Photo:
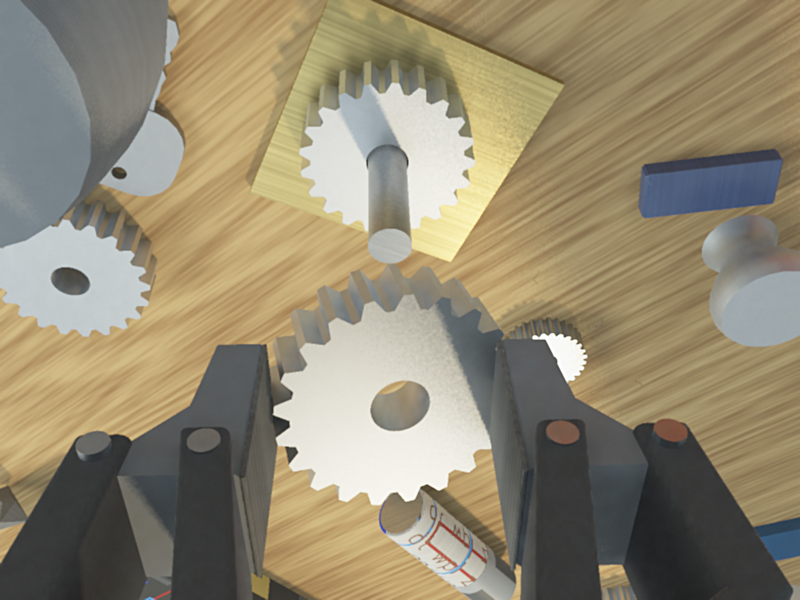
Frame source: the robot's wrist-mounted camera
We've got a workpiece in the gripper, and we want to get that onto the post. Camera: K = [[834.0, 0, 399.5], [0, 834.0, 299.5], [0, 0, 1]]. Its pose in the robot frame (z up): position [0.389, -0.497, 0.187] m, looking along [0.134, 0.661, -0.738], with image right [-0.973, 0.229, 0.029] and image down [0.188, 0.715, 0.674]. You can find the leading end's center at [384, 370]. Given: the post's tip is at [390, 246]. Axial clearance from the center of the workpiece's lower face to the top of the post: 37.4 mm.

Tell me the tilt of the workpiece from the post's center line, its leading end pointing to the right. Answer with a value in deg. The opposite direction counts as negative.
-12.8

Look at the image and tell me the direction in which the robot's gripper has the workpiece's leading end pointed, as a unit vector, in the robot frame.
[0.27, 0.17, -0.95]

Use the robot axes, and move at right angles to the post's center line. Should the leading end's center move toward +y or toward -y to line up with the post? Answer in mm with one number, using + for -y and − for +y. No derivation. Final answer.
-1.7

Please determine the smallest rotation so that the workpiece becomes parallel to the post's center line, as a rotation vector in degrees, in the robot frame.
[-10, 15, 0]

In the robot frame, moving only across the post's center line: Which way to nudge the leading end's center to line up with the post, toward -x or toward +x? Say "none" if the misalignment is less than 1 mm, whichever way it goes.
-x

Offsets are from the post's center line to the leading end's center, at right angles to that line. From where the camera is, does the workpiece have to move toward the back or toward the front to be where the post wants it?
back

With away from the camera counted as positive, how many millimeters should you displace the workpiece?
1.4 mm

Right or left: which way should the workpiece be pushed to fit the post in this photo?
It should be pushed to the right.

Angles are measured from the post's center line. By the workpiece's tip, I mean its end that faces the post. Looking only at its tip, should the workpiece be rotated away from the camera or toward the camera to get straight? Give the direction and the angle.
Toward the camera, 13.3°

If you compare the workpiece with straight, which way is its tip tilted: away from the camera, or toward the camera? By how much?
Away from the camera, 13.3 degrees

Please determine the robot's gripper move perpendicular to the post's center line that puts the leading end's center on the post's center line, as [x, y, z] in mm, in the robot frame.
[-1.3, 1.7, 0.0]
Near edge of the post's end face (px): [389, 228]
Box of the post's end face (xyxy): [368, 228, 412, 263]
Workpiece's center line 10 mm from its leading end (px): [398, 401]
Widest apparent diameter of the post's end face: 44 px
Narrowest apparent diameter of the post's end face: 34 px
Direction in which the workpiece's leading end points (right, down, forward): [-0.25, -0.47, 0.85]
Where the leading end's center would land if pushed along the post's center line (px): [382, 241]
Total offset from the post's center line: 2.2 mm
